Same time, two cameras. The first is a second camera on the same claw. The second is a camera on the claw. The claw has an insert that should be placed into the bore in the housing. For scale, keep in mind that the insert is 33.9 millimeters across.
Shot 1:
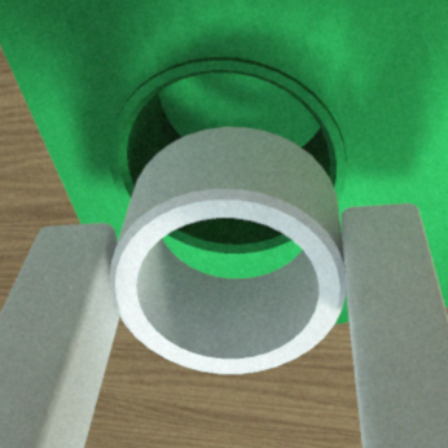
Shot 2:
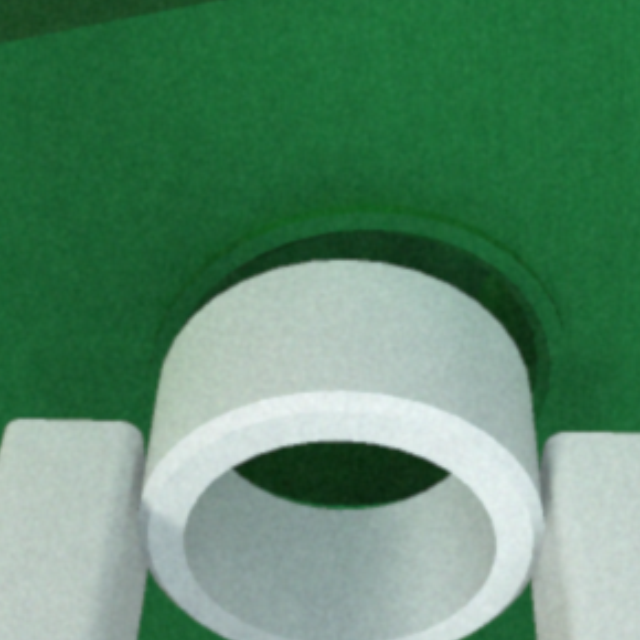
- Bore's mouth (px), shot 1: (227, 167)
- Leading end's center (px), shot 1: (235, 216)
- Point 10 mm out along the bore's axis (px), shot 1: (218, 204)
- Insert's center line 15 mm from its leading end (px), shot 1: (228, 282)
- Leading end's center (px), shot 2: (342, 414)
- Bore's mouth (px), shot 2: (358, 392)
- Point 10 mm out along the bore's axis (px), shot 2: (363, 464)
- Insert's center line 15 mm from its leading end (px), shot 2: (339, 536)
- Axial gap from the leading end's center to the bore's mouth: 0.0077 m
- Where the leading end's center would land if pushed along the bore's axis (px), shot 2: (339, 359)
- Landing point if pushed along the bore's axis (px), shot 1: (240, 187)
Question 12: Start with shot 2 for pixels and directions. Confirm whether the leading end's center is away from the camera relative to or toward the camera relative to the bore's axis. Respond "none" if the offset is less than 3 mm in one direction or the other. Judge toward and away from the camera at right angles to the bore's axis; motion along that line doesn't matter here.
Toward
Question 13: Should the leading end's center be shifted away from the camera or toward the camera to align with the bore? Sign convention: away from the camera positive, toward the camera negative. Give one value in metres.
0.0044
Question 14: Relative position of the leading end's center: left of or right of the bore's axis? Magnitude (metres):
Left, 0.0016 m
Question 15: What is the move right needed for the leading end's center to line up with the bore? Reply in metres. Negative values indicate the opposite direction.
0.0016
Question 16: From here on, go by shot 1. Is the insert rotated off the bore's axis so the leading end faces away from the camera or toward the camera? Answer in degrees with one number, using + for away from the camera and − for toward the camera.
1
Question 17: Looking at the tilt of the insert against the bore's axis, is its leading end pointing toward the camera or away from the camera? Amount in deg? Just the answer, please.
Away, 1°
